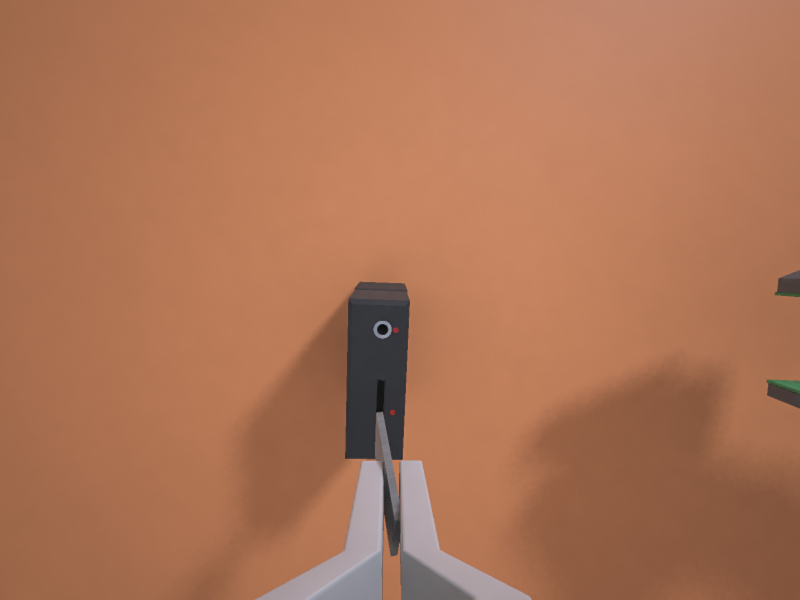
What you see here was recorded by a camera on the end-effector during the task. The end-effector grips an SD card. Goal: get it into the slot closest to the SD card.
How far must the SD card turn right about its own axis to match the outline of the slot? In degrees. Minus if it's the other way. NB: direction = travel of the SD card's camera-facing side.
2

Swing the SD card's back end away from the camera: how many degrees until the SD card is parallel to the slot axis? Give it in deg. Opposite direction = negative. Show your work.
If it were straight, the SD card would be seen about 29° from end-on
It's seen about 58° from end-on
Its back end leans 58 - 29 = 29° away from the camera, so its leading end points toward the camera
So: -29

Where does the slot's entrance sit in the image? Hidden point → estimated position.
[379, 411]

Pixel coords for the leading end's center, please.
[378, 433]

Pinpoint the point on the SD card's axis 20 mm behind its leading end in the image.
[388, 494]

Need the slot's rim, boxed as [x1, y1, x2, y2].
[375, 380, 384, 442]

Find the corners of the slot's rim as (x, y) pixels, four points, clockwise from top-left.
[377, 380], [384, 380], [382, 442], [375, 442]

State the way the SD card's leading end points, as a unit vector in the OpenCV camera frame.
[-0.19, -0.60, 0.77]

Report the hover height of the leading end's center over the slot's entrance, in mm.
16.2

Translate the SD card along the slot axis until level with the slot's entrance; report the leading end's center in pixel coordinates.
[379, 412]
